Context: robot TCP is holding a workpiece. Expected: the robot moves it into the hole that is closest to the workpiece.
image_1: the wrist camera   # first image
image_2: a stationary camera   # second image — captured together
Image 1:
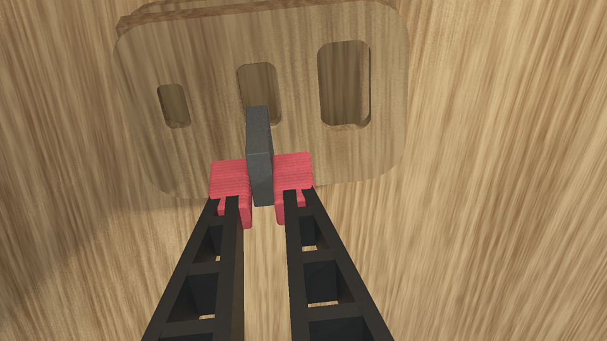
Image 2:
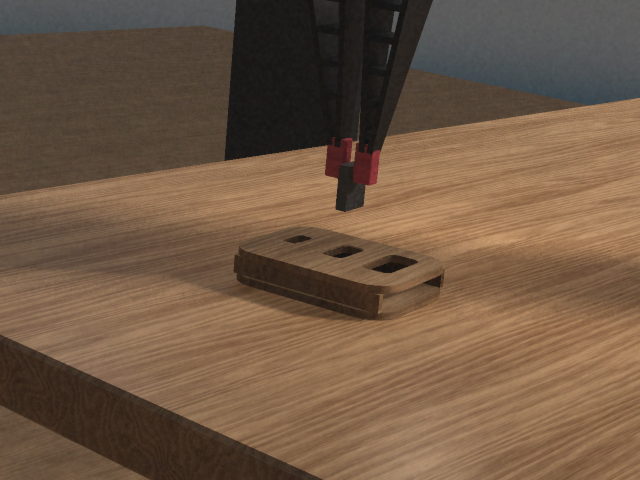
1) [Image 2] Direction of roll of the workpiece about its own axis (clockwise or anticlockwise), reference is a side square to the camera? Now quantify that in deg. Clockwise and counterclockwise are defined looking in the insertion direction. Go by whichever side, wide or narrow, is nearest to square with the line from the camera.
Clockwise, 31 deg
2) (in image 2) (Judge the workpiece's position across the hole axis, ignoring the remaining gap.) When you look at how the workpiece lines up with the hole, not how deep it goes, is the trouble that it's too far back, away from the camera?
Yes
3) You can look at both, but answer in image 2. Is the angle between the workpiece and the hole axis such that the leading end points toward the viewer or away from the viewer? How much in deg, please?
0 deg
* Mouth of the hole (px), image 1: (259, 97)
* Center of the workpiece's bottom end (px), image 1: (260, 131)
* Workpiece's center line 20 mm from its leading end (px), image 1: (261, 177)
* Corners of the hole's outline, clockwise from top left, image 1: (235, 66), (274, 62), (282, 126), (246, 130)
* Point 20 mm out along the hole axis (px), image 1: (260, 134)
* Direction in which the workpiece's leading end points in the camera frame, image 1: [-0.07, -0.61, 0.79]
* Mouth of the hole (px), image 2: (343, 251)
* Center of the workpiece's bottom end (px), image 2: (349, 208)
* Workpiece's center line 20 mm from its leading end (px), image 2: (353, 166)
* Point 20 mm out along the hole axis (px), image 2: (347, 210)
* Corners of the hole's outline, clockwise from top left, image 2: (320, 252), (345, 244), (365, 249), (340, 258)
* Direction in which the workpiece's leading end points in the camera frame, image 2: [-0.09, 0.96, 0.27]
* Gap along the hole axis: 21.0 mm
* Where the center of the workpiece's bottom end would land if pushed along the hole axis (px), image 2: (345, 250)
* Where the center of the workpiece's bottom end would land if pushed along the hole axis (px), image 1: (259, 92)
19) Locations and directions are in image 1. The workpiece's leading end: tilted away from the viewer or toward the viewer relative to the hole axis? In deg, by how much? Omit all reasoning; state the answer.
0 deg
